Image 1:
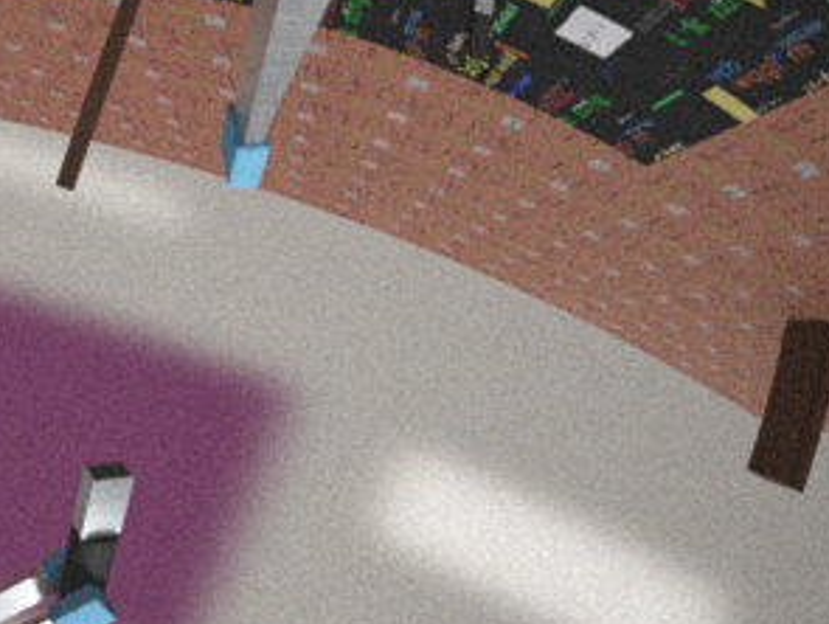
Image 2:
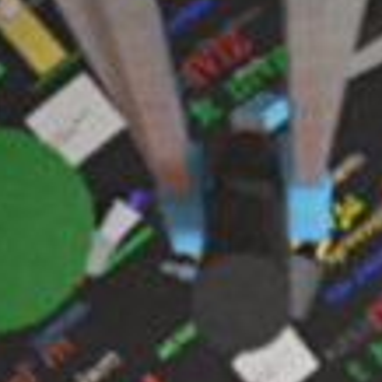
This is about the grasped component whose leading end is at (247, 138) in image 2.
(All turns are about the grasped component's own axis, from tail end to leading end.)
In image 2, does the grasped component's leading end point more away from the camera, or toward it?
Away

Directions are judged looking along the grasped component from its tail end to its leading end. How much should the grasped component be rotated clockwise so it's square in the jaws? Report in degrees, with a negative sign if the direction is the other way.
-13

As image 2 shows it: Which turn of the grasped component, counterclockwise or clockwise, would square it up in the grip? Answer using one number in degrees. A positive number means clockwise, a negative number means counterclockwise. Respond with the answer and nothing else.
-13
